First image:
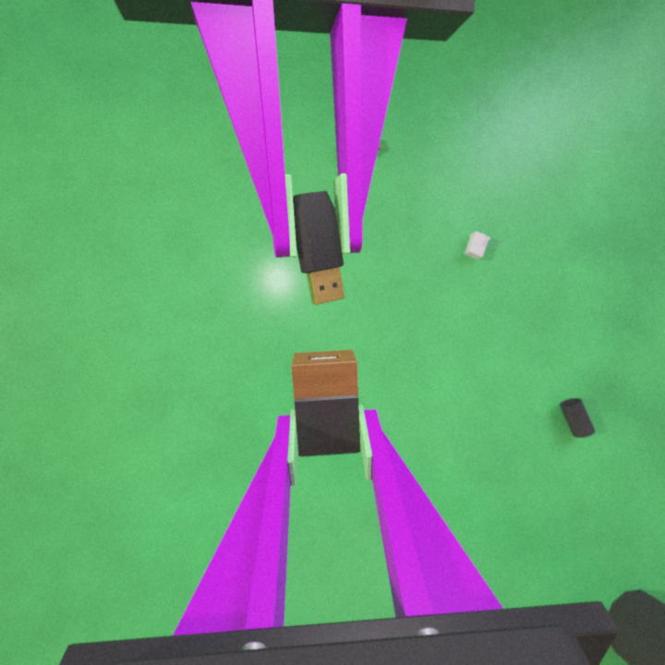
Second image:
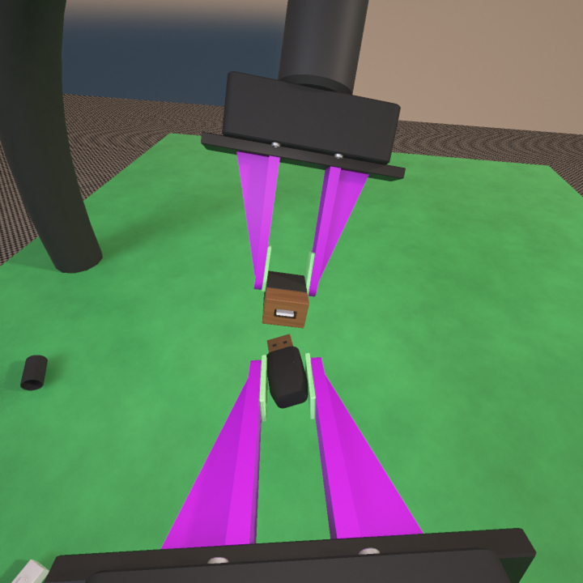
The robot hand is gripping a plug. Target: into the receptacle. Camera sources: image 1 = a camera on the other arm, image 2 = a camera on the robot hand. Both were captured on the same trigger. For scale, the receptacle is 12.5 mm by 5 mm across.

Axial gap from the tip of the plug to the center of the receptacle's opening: 20.8 mm
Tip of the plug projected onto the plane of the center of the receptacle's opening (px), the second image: (279, 317)
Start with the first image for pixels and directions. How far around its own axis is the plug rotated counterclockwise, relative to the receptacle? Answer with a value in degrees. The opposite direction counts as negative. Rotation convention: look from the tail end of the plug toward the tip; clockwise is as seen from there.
23
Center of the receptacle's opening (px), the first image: (323, 356)
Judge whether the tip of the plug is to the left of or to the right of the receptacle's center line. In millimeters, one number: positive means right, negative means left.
3.1
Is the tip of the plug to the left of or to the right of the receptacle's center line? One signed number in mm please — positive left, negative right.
-3.1
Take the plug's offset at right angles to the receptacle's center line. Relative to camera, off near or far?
Far
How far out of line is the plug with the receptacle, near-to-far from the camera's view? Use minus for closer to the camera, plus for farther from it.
+2.9 mm
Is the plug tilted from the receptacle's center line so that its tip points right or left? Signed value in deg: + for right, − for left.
7
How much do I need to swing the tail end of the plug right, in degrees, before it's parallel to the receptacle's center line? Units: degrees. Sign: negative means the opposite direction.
7
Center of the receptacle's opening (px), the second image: (285, 314)
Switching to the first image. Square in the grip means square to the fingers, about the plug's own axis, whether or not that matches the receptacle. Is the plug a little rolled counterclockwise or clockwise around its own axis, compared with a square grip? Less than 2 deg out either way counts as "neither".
Counterclockwise
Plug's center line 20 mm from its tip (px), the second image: (285, 367)
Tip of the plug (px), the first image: (328, 301)
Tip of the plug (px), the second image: (279, 340)
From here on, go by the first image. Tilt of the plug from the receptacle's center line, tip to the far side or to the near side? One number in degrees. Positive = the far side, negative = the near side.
0
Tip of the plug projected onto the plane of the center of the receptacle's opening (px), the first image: (331, 354)
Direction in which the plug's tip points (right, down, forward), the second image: [-0.16, -0.48, 0.86]
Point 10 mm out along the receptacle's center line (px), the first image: (322, 331)
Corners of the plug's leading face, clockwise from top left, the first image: (311, 304), (340, 297), (345, 298), (316, 305)
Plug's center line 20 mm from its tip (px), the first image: (319, 247)
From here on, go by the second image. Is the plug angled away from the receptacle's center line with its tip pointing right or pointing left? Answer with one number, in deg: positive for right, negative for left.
-7
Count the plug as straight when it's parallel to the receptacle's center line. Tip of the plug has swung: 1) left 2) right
1
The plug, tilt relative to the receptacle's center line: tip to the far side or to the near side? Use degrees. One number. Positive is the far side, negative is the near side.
-2
